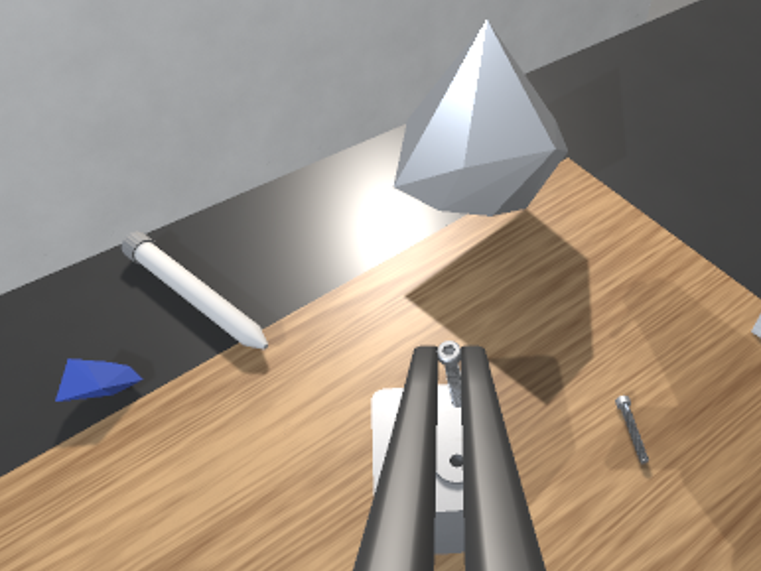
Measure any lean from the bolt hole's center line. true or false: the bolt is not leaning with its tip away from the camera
false

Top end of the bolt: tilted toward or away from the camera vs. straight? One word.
toward

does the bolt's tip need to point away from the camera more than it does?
no

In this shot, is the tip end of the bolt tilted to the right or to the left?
It's tilted to the right.

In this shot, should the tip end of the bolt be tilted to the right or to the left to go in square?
It should be tilted to the left.

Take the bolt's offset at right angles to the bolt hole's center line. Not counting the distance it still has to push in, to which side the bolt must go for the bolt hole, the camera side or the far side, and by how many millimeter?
To the far side, 4.0 mm.

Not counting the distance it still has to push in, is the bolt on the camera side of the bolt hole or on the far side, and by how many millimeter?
On the camera side, 4.0 mm.

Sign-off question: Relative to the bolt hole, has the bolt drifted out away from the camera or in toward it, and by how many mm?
In toward the camera, 4.0 mm
